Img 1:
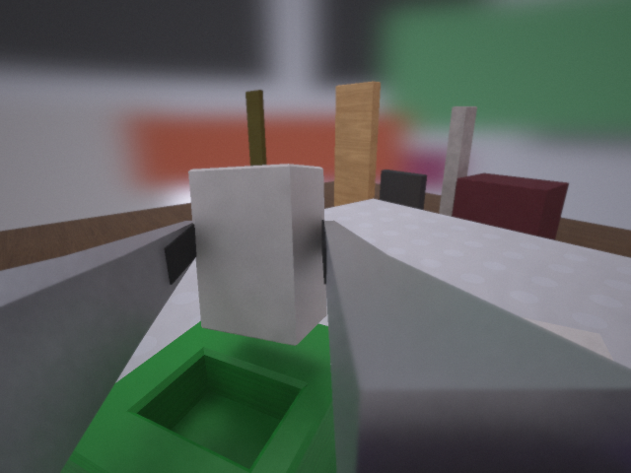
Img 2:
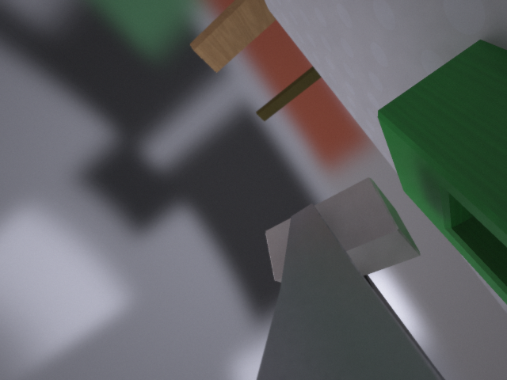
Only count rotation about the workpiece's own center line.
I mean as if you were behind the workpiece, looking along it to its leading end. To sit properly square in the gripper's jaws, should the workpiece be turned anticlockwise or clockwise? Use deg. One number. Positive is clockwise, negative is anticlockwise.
-24
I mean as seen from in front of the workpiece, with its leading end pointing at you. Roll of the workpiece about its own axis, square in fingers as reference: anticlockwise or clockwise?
anticlockwise
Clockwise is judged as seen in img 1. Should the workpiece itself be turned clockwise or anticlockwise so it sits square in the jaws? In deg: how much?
24° anticlockwise
